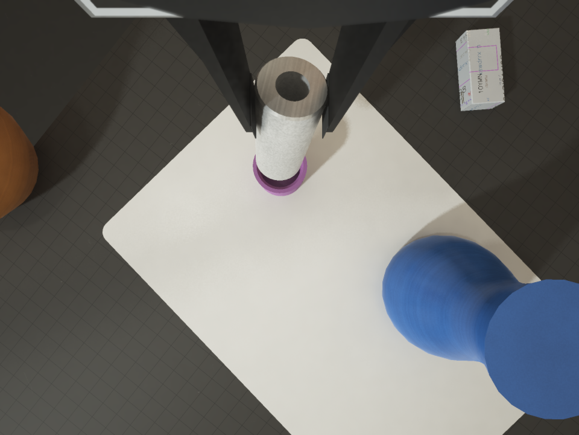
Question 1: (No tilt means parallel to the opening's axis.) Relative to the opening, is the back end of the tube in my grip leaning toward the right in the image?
Yes
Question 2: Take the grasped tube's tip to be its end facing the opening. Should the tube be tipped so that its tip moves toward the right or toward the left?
Its tip should move toward the right.
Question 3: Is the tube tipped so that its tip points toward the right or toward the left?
Its tip points toward the left.
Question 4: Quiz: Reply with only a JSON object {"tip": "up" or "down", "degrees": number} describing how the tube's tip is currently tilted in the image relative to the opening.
{"tip": "down", "degrees": 13}
